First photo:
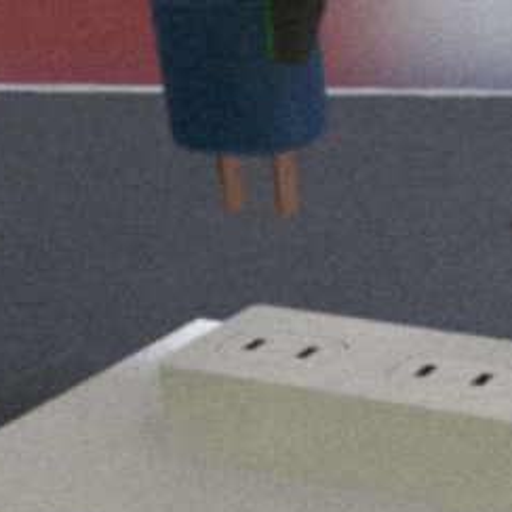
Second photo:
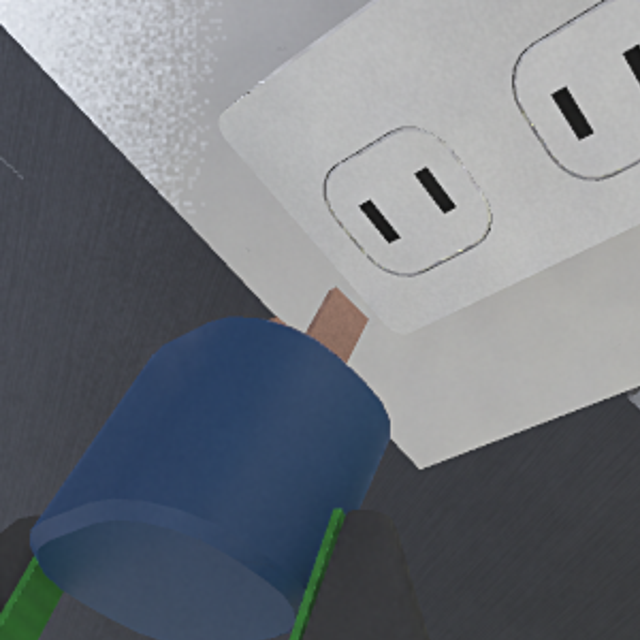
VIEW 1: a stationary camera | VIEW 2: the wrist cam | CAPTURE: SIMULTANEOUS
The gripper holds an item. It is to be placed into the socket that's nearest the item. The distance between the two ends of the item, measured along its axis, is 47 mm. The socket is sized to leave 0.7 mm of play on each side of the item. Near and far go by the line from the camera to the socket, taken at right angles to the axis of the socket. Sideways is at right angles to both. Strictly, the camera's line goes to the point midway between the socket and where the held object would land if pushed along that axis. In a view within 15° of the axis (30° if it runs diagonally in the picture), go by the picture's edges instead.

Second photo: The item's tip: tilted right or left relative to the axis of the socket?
left

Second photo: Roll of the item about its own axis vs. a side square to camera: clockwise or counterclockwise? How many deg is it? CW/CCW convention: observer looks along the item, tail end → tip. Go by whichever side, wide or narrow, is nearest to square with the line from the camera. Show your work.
Across its tip, its midline runs from (303, 301) to (336, 332)
Square to the camera, that would run from (298, 305) to (340, 328)
So it's rolled about 24° clockwise
Answer: 24 deg clockwise

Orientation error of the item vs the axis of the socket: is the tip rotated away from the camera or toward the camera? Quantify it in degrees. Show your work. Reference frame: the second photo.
Tip at (319, 317)
30 mm back along its center line: (232, 476)
If it were straight, that would be at (214, 453)
The difference has a component of 11.7 px away from the camera
At about 4.91 px/mm, that's 11.7 / 4.91 = 2.4 mm
Its tail end leans asin(2.4 / 30) = 5° that way, so its tip points toward the camera
Answer: 5 deg toward

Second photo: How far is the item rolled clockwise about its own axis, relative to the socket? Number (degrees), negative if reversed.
+1

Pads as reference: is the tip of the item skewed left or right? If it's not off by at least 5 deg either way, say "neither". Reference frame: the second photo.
right

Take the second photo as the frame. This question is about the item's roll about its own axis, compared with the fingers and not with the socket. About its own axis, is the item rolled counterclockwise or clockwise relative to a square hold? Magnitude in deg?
27 deg counterclockwise

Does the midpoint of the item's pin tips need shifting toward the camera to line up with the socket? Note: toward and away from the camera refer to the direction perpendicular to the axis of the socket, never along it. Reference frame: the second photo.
yes

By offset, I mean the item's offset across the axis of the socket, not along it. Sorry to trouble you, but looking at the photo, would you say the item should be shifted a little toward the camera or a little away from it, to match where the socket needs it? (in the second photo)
toward

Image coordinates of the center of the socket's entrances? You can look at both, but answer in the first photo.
(281, 348)

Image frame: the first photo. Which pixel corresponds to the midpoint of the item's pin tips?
(261, 212)

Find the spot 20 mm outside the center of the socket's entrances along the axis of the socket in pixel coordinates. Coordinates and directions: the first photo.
(278, 258)

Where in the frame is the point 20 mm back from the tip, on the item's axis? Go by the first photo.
(248, 118)

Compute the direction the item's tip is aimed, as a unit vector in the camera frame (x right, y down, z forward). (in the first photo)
[0.07, 0.86, 0.51]

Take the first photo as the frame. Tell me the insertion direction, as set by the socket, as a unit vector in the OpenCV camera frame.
[-0.02, 0.91, 0.42]

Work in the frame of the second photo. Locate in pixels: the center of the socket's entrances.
(407, 206)

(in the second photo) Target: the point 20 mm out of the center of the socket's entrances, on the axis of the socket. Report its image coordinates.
(358, 269)

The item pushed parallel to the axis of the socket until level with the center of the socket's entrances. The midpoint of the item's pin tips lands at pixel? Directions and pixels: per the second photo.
(396, 218)

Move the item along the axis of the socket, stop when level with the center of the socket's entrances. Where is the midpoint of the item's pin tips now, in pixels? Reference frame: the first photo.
(266, 347)

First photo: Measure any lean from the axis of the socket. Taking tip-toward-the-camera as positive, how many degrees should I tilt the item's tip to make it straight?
5 degrees

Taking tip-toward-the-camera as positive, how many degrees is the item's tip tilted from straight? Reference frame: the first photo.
-5 degrees
